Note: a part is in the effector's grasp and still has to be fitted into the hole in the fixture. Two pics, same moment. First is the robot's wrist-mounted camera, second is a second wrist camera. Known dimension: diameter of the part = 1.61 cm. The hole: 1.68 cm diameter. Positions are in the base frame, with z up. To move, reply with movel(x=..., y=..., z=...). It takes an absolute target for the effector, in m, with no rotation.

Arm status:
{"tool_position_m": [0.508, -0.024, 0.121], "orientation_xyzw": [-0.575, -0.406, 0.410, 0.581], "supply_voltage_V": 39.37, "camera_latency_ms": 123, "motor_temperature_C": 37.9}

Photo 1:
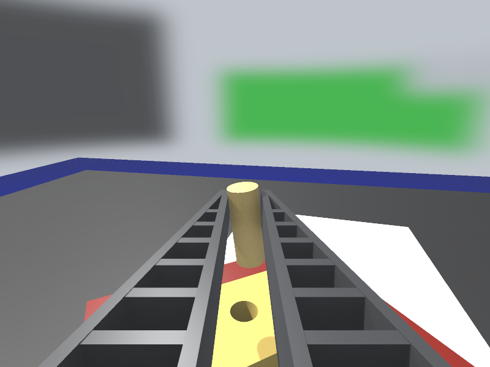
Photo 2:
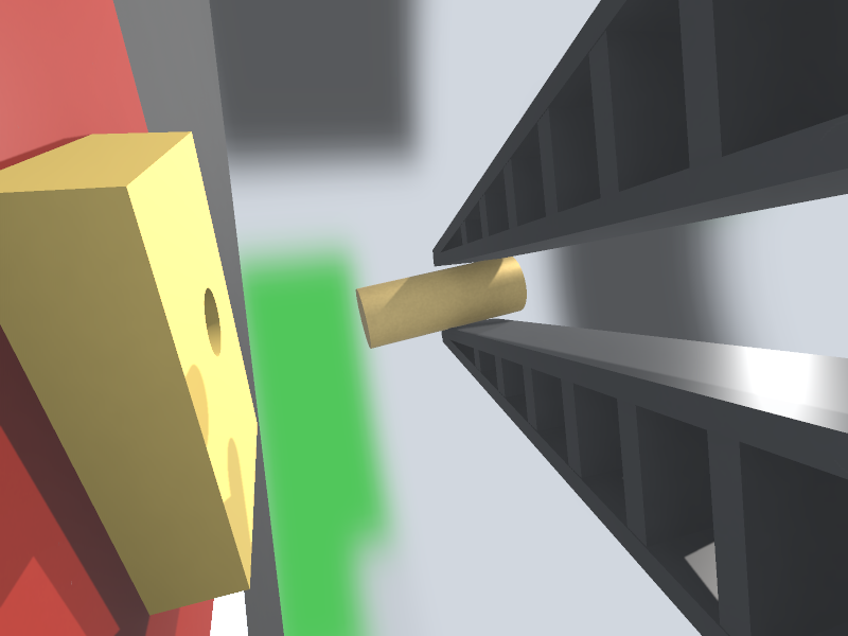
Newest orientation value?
[-0.575, -0.406, 0.410, 0.581]

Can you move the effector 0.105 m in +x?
movel(x=0.613, y=-0.024, z=0.121)
